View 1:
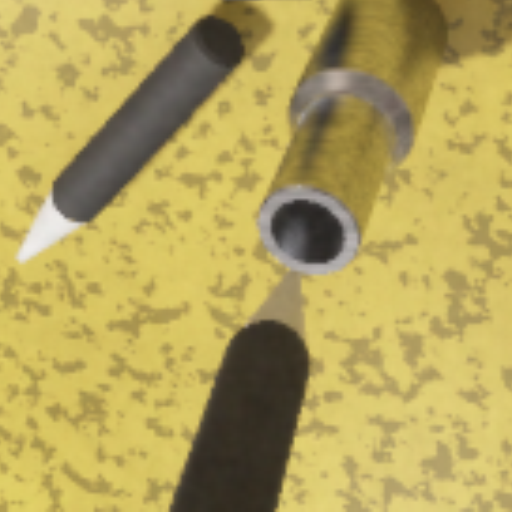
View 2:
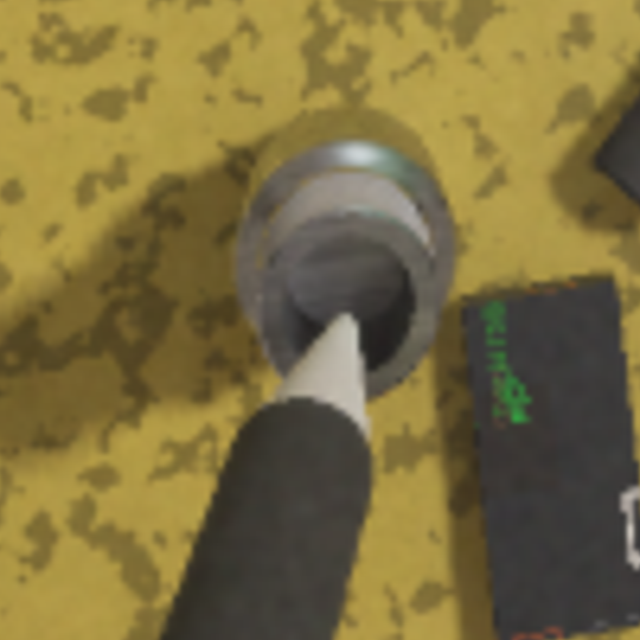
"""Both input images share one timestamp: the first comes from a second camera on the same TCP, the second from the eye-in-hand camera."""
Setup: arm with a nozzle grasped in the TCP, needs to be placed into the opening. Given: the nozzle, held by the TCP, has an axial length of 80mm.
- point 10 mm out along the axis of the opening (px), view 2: (350, 327)
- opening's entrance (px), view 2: (348, 305)
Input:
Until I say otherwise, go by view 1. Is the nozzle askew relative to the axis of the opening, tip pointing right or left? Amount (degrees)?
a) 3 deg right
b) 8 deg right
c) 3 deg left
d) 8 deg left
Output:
c
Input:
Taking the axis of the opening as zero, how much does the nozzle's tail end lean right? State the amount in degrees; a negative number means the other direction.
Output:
3
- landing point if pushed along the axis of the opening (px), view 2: (343, 306)
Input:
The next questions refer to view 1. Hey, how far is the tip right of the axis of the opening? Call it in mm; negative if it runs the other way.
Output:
0.4
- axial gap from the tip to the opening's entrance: 9.6 mm
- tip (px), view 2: (344, 326)
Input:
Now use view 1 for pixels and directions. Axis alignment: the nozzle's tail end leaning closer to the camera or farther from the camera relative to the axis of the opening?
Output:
closer
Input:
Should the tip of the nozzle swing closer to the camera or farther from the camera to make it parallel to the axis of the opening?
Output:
closer
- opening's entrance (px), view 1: (307, 232)
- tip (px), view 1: (293, 276)
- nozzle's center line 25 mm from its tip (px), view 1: (265, 368)
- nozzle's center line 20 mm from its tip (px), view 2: (308, 444)
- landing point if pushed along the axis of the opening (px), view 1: (310, 232)
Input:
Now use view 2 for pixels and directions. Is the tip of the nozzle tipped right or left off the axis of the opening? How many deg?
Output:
9 deg right
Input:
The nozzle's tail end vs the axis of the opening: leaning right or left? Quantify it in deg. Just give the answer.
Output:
9 deg left
